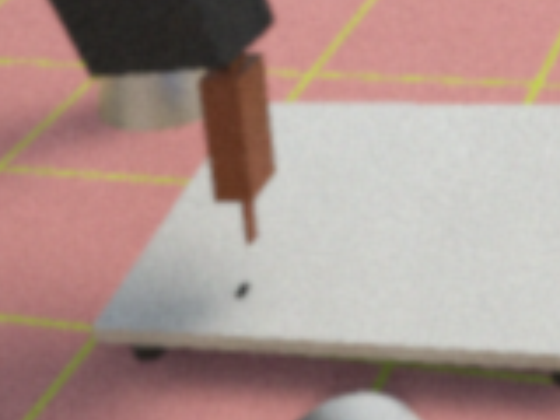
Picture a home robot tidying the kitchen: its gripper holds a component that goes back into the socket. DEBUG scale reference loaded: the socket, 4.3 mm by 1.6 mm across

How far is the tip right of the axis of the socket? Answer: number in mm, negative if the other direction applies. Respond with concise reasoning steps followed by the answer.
Tip at (252, 239), socket at (242, 290)
Gap along the axis ≈ 8.7 mm
Pushed straight in, it lands at (260, 291)
Its miss has a component of 17.7 px right
Scale that way ≈ 6.75 px/mm
Offset = 17.7 / 6.75 = 2.6 mm
Answer: 2.6

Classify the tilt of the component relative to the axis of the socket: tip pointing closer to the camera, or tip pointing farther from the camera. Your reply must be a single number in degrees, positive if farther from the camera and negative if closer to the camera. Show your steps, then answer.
Tip at (252, 239)
20 mm back along its center line: (235, 102)
If it were straight, that would be at (230, 108)
The difference has a component of 5.9 px farther from the camera
At about 3.1 px/mm, that's 5.9 / 3.1 = 1.9 mm
Its top leans asin(1.9 / 20) = 5° that way, so its tip points closer to the camera
Answer: -5

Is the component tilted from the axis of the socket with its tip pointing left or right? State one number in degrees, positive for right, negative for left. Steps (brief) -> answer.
Tip at (252, 239)
20 mm back along its center line: (235, 102)
If it were straight, that would be at (230, 108)
The difference has a component of 6.4 px right
At about 7.42 px/mm, that's 6.4 / 7.42 = 0.9 mm
Its top leans asin(0.9 / 20) = 3° that way, so its tip points left
Answer: -3
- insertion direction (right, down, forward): [0.11, 0.76, 0.64]
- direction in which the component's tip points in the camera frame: [0.08, 0.82, 0.56]
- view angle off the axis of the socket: 59°
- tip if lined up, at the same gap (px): (233, 238)
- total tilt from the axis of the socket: 6°
